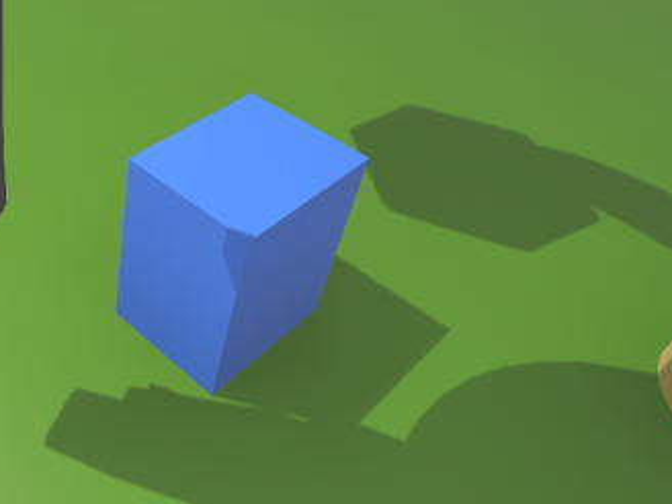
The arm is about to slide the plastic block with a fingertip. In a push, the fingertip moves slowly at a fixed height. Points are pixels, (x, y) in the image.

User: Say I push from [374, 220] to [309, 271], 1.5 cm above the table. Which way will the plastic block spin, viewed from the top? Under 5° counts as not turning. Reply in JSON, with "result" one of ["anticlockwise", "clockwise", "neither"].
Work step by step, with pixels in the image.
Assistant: In the image, it goes mostly left.
The center of mass is at [231, 241]. Projected to the push's height, it's at [226, 265].
The push's line passes below the center of mass.
Pushing left, below the center of mass, turns it clockwise.
Answer: {"result": "clockwise"}
